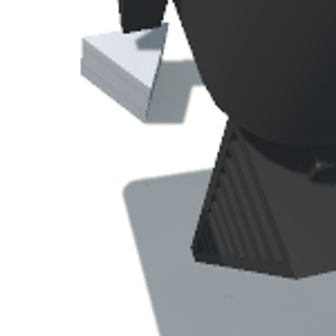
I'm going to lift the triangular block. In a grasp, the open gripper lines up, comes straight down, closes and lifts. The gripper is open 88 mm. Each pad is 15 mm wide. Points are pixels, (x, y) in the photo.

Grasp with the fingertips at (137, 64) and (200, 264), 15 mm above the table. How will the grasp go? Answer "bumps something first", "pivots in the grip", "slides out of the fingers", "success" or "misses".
bumps something first
